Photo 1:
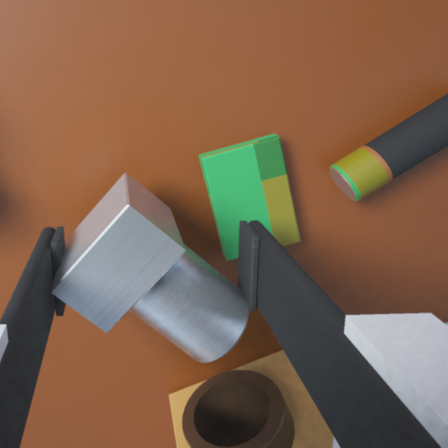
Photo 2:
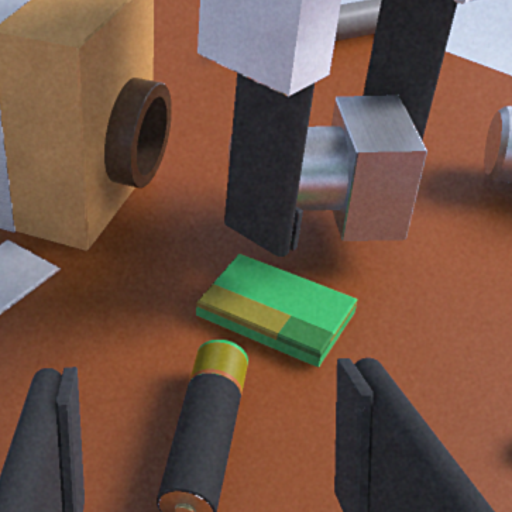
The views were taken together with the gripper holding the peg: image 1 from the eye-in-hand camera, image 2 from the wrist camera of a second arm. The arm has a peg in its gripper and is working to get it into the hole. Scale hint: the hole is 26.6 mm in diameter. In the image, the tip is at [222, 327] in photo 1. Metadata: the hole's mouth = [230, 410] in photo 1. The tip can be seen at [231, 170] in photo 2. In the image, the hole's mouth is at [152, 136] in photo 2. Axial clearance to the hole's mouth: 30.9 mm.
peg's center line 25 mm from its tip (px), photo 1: [163, 281]
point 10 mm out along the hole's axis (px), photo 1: [219, 387]
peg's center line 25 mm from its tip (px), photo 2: [311, 168]
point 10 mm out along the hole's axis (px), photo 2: [180, 142]
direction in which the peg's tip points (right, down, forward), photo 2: [-1.00, 0.02, 0.01]
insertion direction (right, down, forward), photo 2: [-0.91, -0.25, 0.32]
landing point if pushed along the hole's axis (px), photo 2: [141, 149]
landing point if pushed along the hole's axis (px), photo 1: [257, 400]
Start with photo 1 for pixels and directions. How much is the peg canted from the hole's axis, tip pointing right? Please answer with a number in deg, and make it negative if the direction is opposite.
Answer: 24.2
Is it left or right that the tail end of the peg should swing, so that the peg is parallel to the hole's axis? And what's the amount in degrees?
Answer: 24.2° right
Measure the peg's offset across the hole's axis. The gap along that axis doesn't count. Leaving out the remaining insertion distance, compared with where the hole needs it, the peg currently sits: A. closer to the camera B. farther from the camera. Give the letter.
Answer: A
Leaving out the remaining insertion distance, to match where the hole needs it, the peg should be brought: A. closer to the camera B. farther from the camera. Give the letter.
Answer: B
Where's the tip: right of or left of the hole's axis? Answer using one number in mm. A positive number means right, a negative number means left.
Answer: 9.4
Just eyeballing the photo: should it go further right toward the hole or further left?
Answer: It should go further left.
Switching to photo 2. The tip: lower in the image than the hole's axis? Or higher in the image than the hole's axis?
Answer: lower
